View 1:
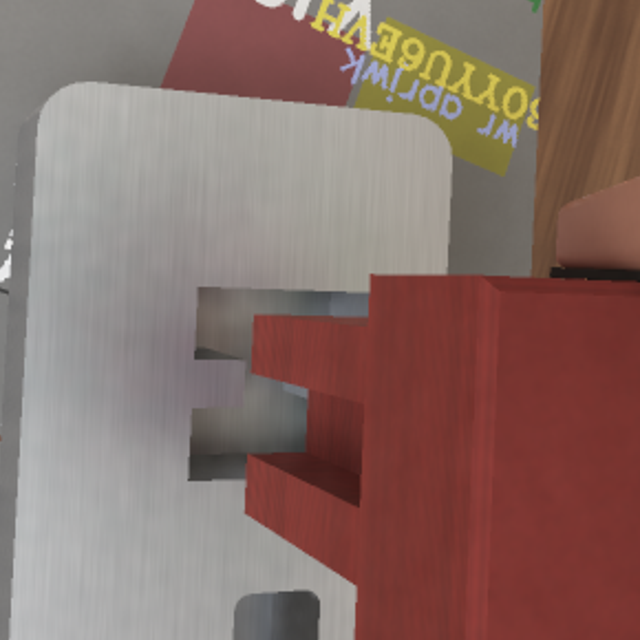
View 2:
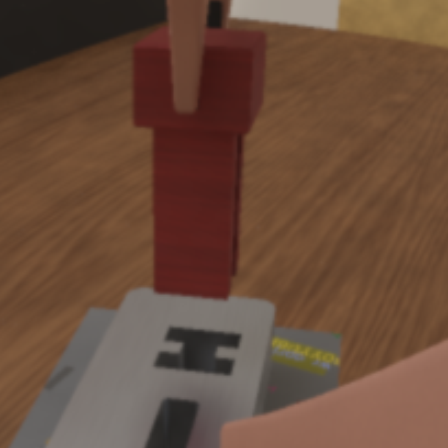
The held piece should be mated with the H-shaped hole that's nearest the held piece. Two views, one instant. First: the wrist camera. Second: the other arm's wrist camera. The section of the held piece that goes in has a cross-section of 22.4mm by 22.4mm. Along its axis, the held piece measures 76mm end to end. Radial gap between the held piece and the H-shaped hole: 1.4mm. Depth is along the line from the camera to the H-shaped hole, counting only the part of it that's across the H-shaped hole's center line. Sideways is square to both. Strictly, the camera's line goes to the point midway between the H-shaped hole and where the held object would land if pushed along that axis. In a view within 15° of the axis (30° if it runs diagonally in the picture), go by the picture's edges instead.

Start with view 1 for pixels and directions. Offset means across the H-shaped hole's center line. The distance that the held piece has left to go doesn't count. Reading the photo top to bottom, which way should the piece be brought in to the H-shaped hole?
Toward the top

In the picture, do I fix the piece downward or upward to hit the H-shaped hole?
Fix it upward in the picture.

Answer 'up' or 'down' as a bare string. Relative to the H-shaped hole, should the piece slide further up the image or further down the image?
up
